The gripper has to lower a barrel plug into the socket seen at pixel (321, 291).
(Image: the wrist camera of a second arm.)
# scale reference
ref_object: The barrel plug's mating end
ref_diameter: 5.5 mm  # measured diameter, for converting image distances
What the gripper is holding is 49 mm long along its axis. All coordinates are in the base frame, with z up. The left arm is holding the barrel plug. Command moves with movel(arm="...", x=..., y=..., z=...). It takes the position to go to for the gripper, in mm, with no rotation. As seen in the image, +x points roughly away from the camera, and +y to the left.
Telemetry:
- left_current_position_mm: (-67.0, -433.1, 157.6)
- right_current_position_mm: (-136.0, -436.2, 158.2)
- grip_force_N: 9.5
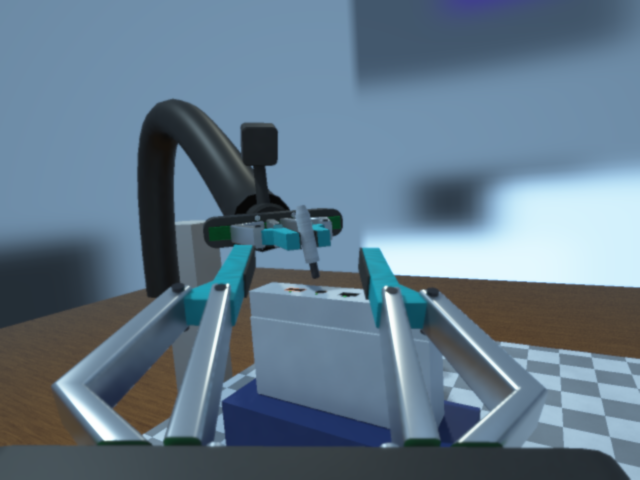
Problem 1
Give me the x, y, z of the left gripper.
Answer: (-67.0, -433.1, 157.6)
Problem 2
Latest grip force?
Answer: 9.5 N
